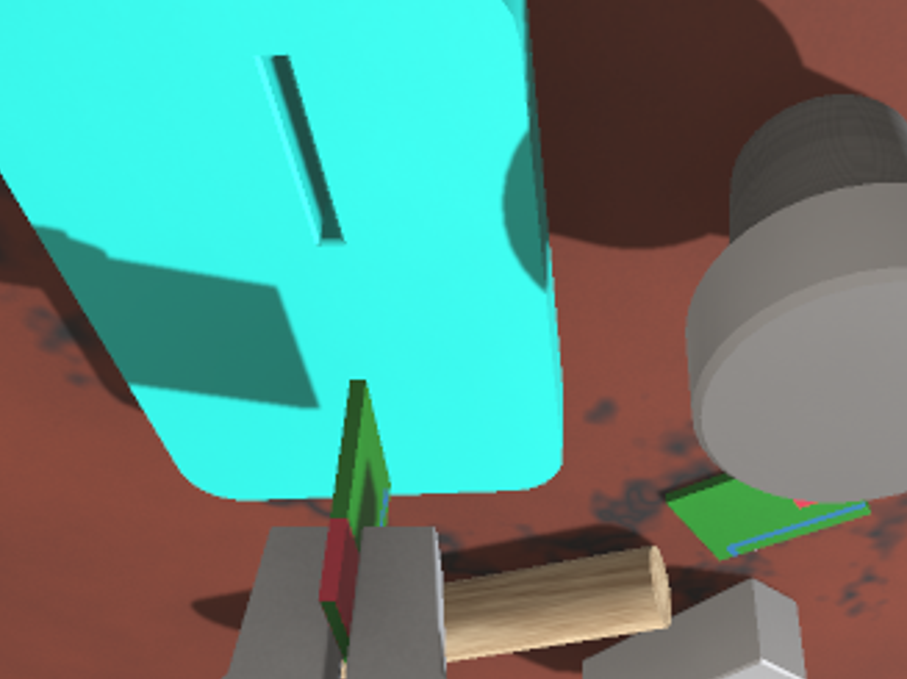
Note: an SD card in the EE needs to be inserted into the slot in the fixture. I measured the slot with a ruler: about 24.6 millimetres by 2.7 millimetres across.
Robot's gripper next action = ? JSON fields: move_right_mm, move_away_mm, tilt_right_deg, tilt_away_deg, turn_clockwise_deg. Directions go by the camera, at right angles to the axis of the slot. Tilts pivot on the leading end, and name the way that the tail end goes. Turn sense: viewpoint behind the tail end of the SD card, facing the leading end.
{"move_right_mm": -13.5, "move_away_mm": -32.8, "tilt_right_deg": 0, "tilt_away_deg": -3, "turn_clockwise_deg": -4}
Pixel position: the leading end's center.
[372, 434]
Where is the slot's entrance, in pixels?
[303, 158]
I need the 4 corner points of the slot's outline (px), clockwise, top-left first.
[259, 59], [285, 58], [340, 241], [319, 242]
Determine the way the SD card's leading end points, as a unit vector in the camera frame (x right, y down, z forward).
[0.03, -0.88, 0.48]
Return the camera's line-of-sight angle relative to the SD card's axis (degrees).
55
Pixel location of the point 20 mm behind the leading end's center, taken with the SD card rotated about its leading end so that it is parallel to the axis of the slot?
[357, 556]
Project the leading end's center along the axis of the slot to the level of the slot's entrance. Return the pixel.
[380, 368]
